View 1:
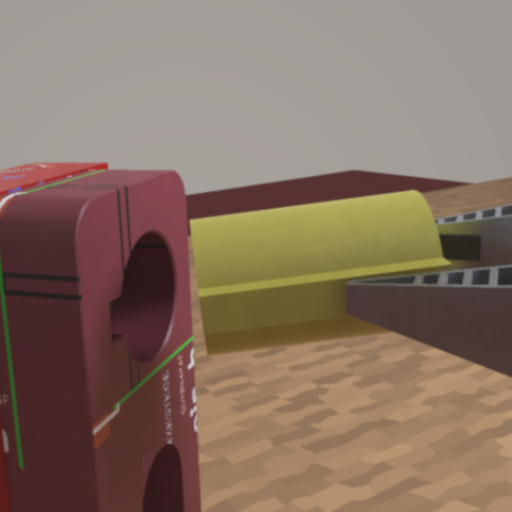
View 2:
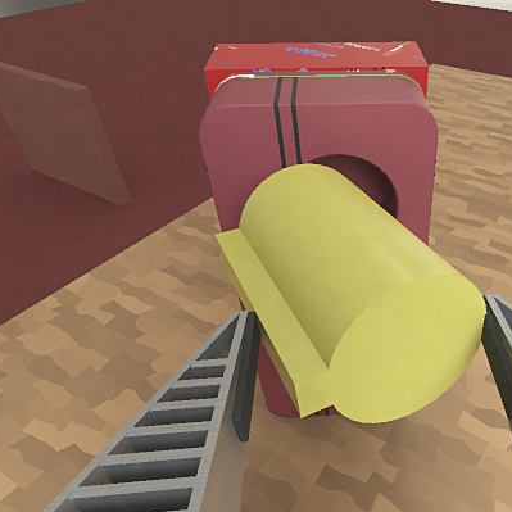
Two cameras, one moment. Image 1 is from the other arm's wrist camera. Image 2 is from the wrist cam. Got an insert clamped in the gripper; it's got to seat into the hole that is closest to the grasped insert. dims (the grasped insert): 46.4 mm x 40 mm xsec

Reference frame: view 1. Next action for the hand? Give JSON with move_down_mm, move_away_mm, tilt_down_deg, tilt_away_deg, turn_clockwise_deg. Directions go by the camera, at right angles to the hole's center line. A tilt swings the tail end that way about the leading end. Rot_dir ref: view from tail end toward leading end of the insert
{"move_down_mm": 3.8, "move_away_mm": 13.4, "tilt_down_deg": 11, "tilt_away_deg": -20, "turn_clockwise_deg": 1}
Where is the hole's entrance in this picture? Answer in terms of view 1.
(151, 296)
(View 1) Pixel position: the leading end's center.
(198, 287)
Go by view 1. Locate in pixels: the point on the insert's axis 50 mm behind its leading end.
(369, 265)
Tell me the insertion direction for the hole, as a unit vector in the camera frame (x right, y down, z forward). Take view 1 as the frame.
[-0.92, -0.05, 0.38]
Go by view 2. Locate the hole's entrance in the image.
(339, 211)
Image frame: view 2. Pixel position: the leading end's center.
(303, 227)
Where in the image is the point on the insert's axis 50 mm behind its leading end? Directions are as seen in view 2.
(379, 315)
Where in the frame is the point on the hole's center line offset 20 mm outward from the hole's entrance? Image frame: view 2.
(341, 243)
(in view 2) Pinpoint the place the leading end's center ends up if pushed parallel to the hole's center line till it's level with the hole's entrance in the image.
(305, 192)
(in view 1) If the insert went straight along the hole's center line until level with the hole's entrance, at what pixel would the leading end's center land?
(133, 283)
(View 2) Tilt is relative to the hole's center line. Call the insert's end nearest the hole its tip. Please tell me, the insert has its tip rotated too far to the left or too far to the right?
Too far to the left.
